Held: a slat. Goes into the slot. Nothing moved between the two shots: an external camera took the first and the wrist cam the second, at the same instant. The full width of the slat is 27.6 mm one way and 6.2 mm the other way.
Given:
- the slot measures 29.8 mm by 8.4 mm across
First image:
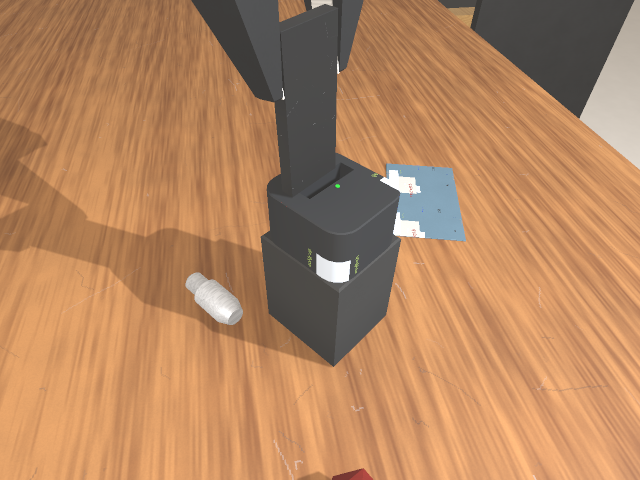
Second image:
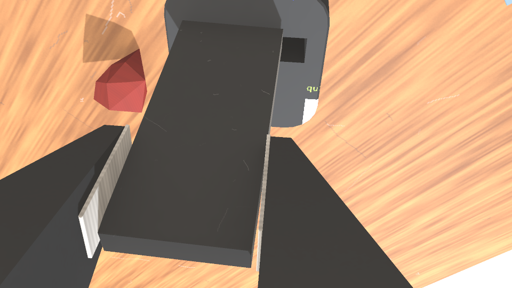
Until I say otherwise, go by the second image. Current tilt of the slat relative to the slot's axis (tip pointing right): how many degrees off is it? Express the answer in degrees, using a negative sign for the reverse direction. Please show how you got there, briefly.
Tip at (232, 33)
50 mm back along its center line: (196, 170)
If it were straight, that would be at (206, 170)
The difference has a component of 10.4 px left
At about 4.88 px/mm, that's 10.4 / 4.88 = 2.1 mm
Its back end leans asin(2.1 / 50) = 2° that way, so its tip points right
=> 2

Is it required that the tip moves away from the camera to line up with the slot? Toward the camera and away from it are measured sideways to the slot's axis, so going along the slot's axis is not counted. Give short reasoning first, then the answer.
The second image: tip at (232, 33), slot at (253, 47)
The first image: tip at (309, 179), slot at (325, 179)
Let g be the gap along the axis, d the offset away from the second image's camera, and s the offset to the right in the second image
s ≈ -6.3 mm
In the second image it looks -2.9 mm out along the axis: 0.58 g + 0.82 d + 0.03 s = -2.9
In the first image it looks -0.1 mm out along the axis: 0.8 g - 0.45 d + 0.4 s = -0.1
Solving: g = 0.8 mm, d = -3.9 mm
=> yes
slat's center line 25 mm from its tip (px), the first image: (307, 131)
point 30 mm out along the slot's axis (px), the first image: (327, 119)
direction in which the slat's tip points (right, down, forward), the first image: [0.01, 0.69, 0.72]
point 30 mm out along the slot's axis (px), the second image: (243, 120)
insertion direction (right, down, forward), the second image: [0.07, -0.72, 0.69]
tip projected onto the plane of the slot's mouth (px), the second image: (233, 32)
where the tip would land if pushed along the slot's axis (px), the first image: (309, 180)

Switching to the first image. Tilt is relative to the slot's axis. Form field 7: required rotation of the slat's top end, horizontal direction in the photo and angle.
Right, 2°

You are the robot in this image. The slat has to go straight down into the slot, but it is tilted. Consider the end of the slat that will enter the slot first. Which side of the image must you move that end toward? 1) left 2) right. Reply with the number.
1

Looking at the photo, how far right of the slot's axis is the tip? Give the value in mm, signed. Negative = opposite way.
-7.3

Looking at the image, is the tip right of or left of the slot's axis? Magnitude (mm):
7.3 mm left
